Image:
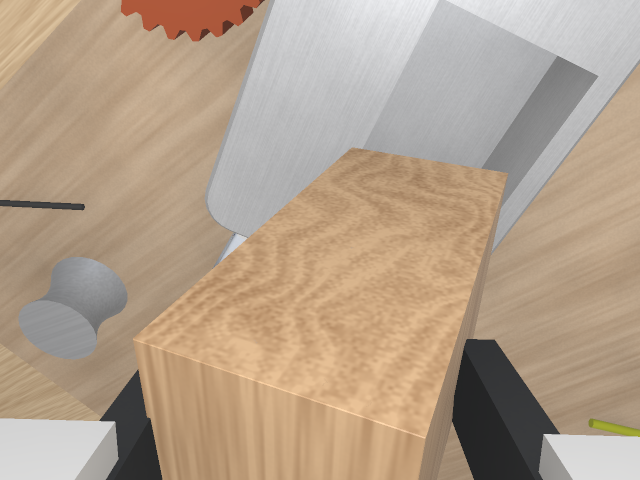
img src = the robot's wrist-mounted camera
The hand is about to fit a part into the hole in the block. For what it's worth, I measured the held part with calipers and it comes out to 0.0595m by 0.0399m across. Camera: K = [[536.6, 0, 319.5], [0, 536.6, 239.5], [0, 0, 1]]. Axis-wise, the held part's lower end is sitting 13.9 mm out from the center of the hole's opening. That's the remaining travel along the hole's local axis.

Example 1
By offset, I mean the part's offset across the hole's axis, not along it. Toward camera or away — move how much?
26 mm toward the camera.
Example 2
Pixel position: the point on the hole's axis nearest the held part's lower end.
[457, 171]
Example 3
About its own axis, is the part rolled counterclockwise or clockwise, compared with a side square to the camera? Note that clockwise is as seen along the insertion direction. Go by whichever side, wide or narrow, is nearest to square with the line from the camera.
Counterclockwise
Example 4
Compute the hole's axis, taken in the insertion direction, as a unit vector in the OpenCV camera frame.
[0.11, -0.55, 0.83]
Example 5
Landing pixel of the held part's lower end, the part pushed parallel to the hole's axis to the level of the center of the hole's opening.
[411, 233]
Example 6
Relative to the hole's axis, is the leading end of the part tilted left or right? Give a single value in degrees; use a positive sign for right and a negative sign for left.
15
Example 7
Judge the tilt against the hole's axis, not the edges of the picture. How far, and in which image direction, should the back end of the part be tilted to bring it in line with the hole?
15° to the right
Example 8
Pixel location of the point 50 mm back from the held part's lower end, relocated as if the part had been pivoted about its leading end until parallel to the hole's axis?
[421, 404]
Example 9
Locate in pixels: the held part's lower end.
[413, 260]
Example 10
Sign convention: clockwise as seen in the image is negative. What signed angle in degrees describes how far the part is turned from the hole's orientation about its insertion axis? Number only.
22
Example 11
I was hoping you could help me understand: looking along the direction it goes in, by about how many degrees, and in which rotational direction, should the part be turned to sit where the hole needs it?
22° clockwise
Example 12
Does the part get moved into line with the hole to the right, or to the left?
right
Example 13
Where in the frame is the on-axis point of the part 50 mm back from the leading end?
[352, 375]
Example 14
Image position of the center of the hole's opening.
[452, 148]
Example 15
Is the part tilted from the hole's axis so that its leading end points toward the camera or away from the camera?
Away
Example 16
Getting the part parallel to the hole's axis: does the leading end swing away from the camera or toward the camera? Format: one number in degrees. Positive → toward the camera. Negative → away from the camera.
9
